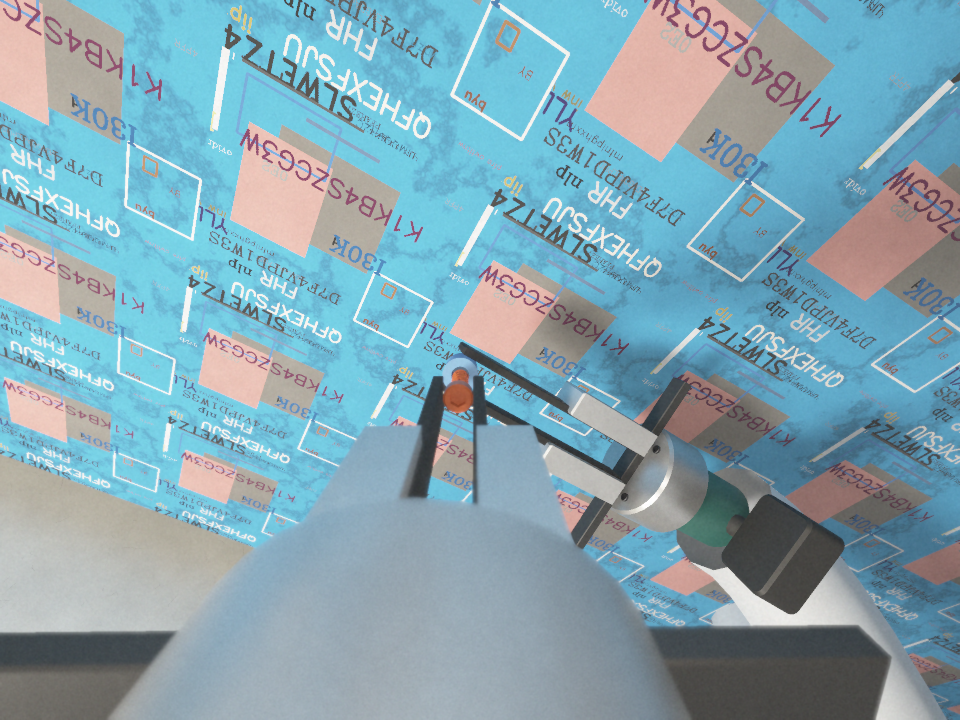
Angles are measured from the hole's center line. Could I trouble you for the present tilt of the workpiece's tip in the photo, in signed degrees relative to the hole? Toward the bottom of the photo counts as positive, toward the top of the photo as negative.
-7°
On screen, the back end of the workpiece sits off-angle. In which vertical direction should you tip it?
Up
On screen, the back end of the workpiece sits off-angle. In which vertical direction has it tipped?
Down
